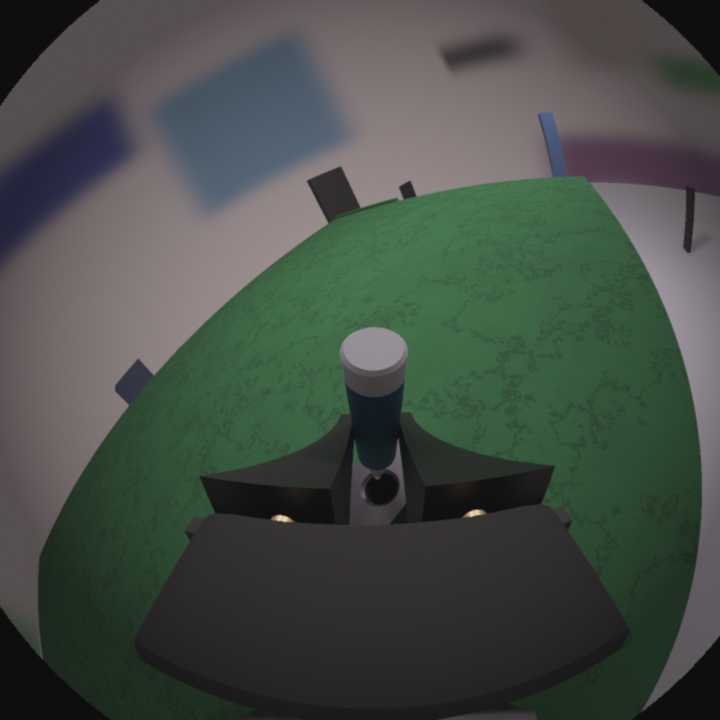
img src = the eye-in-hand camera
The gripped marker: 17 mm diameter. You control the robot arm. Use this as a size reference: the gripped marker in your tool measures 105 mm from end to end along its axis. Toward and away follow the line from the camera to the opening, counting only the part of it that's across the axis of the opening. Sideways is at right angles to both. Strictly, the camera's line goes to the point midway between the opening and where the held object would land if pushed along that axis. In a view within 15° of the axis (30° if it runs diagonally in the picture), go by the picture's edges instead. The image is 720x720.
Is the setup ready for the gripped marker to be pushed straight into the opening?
Not yet. Tilt the gripped marker's rear end 11° left and 19° farther from the camera, pivoting on its leading end. Move the gripped marker 3 mm left and 3 mm closer to the camera. Then slide it straight in.
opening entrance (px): [379, 487]
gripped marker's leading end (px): [377, 478]
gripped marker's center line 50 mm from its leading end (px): [376, 441]
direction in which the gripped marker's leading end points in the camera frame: [0.03, 0.68, 0.74]
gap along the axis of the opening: 4 mm
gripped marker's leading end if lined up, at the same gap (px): [377, 484]
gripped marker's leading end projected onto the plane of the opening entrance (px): [379, 480]
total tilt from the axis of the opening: 22°
